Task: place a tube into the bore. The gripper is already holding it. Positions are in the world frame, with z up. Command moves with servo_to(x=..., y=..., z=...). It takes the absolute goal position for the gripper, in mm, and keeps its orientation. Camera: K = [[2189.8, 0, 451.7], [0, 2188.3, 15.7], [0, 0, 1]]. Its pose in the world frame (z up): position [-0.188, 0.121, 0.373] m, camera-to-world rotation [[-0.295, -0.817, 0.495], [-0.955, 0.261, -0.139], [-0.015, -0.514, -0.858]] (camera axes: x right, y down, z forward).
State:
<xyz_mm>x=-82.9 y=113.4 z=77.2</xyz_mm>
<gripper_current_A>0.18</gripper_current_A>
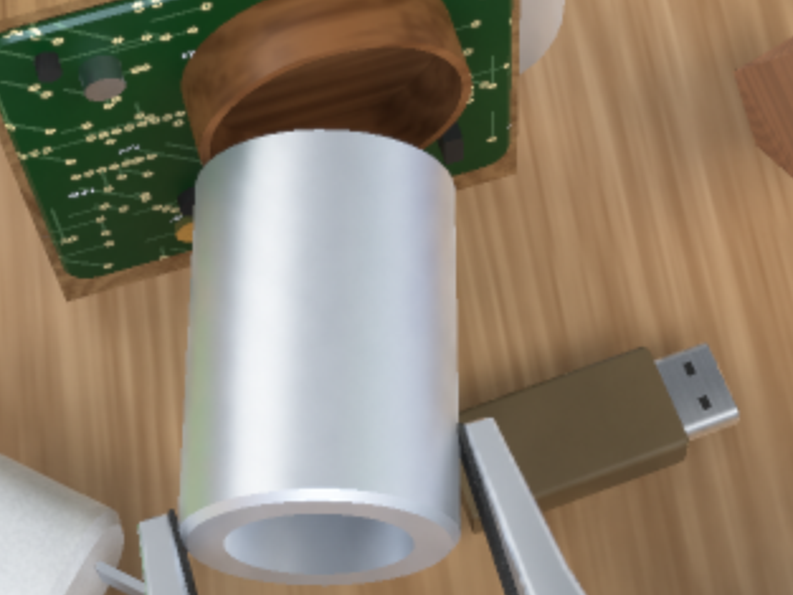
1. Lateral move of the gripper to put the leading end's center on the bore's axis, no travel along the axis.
servo_to(x=-82.9, y=108.9, z=82.7)
